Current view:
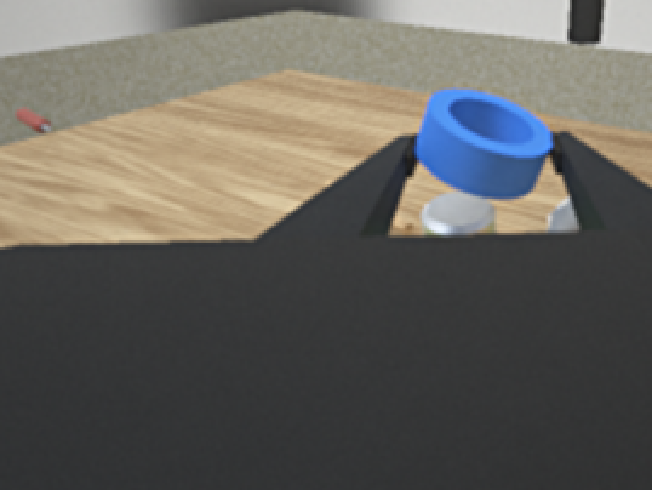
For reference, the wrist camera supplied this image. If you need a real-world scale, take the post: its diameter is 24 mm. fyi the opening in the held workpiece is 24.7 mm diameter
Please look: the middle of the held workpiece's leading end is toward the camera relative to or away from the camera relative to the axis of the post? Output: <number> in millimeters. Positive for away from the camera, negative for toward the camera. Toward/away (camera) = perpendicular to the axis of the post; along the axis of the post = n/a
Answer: -11.8
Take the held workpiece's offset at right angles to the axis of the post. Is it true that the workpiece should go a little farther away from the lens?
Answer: Yes
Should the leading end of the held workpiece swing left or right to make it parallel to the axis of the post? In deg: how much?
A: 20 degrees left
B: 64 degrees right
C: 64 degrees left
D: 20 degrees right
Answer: D
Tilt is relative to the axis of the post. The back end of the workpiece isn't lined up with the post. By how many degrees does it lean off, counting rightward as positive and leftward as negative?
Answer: +20°
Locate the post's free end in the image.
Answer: (458, 207)
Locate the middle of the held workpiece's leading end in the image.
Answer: (476, 163)
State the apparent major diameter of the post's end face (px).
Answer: 62 px
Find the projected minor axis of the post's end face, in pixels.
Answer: 34 px
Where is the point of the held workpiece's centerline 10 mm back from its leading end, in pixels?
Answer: (487, 133)
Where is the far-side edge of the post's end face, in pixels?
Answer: (457, 191)
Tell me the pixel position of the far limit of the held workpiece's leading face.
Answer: (474, 134)
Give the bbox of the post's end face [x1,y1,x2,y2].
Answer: [426, 191, 489, 225]
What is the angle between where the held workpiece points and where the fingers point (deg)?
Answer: 79 degrees
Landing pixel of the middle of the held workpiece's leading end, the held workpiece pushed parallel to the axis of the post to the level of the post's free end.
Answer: (479, 227)
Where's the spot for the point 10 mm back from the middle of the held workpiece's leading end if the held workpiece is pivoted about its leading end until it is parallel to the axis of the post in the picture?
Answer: (474, 131)
